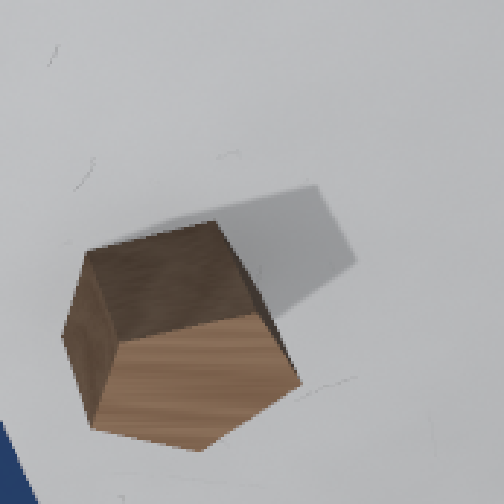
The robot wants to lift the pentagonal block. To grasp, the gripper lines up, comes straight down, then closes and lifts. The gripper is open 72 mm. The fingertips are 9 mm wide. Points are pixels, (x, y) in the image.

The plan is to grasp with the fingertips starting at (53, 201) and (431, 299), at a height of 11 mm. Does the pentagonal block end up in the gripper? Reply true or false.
false
